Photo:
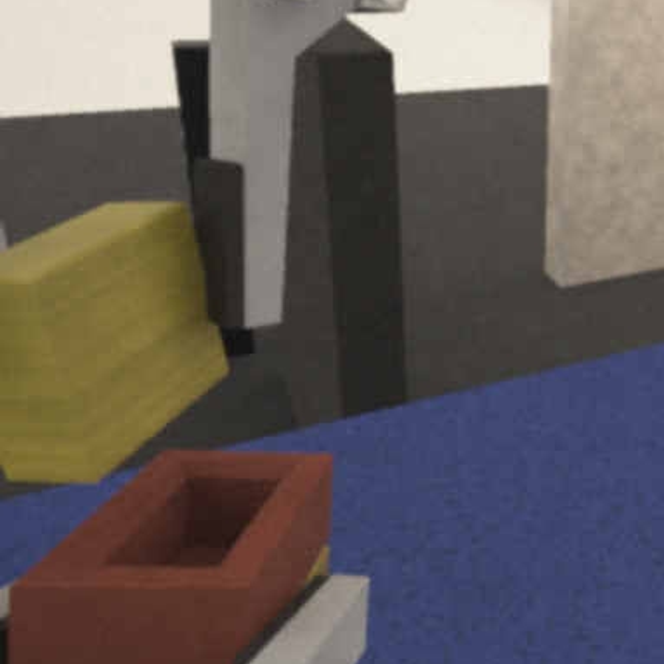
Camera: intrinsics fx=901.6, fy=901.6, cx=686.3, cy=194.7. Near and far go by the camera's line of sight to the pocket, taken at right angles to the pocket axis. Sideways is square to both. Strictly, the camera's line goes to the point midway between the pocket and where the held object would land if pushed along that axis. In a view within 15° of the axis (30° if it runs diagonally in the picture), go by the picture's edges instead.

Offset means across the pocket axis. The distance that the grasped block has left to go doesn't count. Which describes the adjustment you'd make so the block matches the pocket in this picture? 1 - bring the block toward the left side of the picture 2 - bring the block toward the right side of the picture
2
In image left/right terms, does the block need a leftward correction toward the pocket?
No
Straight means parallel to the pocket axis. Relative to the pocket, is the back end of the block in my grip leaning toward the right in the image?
No
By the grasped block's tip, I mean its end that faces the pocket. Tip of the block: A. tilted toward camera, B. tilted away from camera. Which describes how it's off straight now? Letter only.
B
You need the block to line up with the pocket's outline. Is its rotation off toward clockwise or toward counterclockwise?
It's off toward clockwise.
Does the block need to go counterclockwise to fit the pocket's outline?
Yes
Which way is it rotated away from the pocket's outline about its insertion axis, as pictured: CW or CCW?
CW
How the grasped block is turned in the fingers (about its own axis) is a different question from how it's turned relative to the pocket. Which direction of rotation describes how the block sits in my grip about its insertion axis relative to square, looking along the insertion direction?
Counterclockwise
